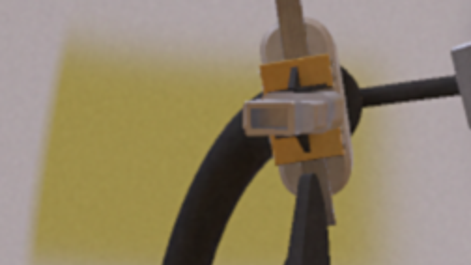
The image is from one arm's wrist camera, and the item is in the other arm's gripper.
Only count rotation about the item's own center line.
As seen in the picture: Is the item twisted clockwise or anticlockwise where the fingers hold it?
Clockwise
